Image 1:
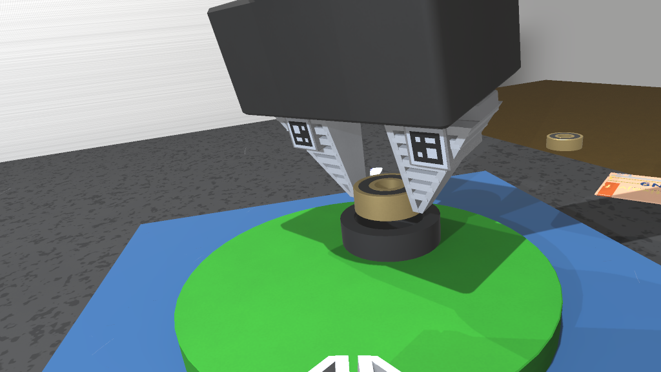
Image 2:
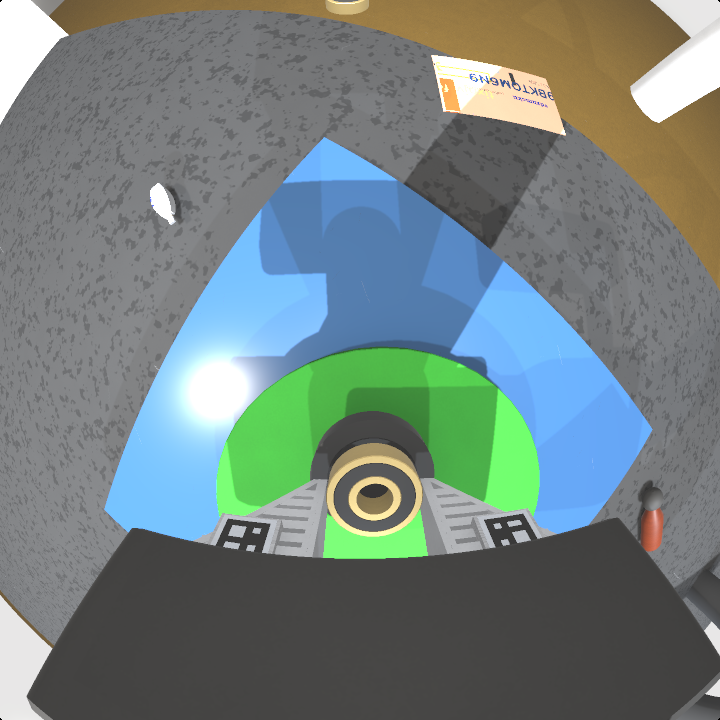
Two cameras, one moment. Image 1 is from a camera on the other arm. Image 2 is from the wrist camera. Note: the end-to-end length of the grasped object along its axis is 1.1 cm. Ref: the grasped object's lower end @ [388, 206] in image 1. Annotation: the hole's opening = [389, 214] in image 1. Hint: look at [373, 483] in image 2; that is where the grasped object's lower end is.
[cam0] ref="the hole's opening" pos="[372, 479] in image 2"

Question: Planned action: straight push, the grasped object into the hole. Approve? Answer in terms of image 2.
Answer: Yes. It's lined up and straight, so guide it straight in.
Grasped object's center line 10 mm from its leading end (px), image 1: [387, 186]
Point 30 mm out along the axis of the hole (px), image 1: [385, 152]
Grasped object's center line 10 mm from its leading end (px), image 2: [374, 497]
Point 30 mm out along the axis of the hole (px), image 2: [376, 525]
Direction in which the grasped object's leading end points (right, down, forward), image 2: [-0.01, -0.10, 1.00]
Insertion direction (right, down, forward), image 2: [0.00, -0.09, 1.00]
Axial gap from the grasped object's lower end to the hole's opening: 3.7 mm
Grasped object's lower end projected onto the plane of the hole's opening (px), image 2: [372, 479]
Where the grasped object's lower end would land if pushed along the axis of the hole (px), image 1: [389, 214]

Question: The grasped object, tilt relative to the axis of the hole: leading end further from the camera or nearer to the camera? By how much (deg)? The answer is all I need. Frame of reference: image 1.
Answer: 0 degrees
